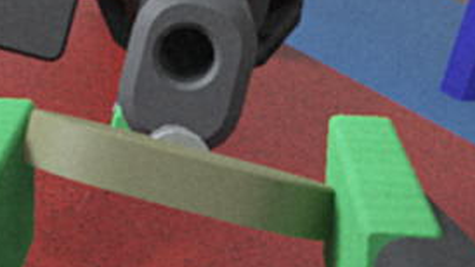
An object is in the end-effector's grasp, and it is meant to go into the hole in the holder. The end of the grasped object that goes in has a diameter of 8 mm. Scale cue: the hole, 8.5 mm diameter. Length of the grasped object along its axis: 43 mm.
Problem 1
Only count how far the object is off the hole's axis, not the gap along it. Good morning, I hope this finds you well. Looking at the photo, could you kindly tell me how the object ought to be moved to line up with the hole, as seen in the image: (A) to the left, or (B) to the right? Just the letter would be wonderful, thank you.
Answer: B
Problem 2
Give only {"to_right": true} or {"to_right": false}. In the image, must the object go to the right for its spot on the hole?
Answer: {"to_right": true}
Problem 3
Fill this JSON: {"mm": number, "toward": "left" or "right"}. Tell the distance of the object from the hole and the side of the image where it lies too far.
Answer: {"mm": 1.0, "toward": "left"}
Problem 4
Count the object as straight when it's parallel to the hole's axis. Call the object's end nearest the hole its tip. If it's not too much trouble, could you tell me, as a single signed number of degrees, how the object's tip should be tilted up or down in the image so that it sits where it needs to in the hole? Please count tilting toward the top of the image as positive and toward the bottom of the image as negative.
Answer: +10°
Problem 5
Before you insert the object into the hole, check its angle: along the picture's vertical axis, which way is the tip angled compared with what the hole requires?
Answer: Down
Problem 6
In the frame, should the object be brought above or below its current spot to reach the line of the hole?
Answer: Above
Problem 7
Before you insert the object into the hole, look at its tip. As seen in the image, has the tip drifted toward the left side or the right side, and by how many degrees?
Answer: The left side, 3 degrees
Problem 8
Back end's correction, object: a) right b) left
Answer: b
